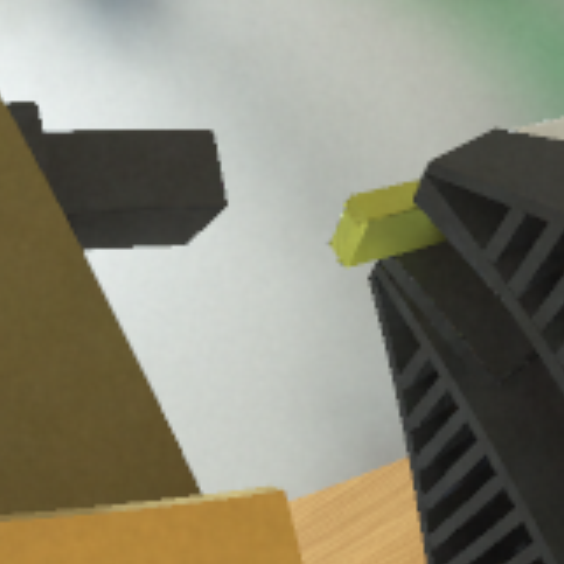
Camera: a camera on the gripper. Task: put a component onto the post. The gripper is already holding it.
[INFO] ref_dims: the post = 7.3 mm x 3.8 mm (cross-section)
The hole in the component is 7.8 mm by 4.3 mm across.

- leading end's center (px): [200, 189]
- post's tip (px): [341, 233]
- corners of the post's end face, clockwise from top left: [344, 200], [359, 222], [339, 266], [325, 244]
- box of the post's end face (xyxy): [325, 200, 359, 266]
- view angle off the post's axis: 57°
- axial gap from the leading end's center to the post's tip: 12.7 mm
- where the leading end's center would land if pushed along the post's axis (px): [304, 168]

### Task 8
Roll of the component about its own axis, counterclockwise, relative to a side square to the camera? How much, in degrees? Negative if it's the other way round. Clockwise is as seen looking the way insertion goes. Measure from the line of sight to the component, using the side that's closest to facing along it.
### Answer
21

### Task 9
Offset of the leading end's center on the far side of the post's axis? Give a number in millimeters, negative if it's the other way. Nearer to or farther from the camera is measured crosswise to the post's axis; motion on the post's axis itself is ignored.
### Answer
4.8

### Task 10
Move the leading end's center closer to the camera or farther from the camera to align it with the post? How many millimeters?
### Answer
closer, 4.8 mm

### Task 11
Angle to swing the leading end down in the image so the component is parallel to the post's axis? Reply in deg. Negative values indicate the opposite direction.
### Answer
-9

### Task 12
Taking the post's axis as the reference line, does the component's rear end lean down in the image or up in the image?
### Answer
up

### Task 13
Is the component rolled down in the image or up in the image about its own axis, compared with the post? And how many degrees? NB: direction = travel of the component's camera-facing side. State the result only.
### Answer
down, 23°

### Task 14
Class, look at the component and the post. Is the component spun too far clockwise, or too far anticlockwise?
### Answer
clockwise
